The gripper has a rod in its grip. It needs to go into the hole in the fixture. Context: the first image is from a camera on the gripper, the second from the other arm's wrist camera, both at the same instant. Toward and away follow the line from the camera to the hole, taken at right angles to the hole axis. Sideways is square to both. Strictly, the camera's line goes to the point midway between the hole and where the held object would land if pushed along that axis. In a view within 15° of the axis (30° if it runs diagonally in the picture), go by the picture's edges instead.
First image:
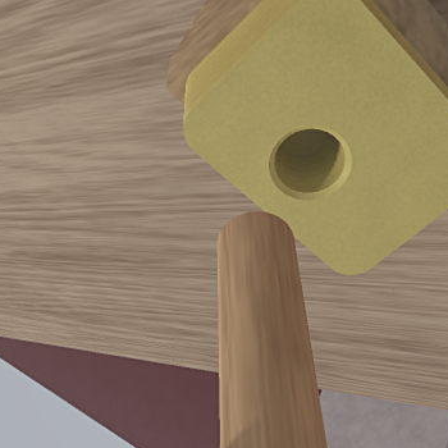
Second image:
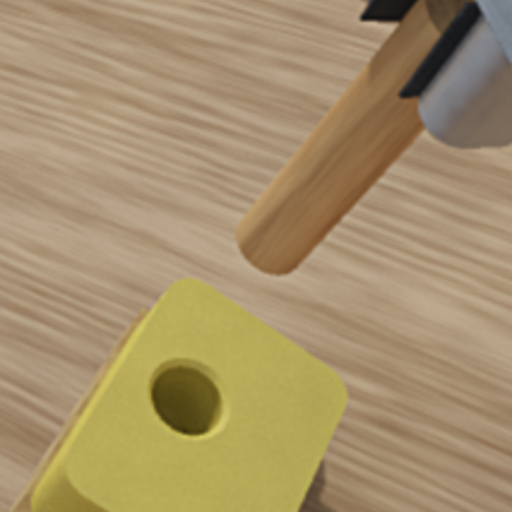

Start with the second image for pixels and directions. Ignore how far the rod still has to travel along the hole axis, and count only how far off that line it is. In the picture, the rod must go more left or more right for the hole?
More right

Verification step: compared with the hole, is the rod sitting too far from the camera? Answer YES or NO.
YES

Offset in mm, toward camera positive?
-11.8 mm

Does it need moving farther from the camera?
No.
